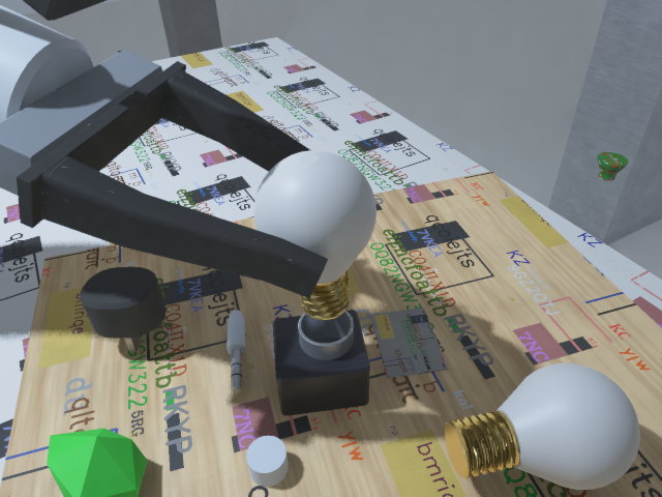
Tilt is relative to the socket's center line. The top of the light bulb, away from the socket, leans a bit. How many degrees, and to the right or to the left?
3° to the left
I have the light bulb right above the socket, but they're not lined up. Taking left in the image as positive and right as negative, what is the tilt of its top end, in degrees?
3°
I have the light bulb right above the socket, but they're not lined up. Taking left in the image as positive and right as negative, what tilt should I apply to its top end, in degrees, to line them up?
-3°
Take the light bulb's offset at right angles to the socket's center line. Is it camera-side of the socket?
No.
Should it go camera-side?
Yes.
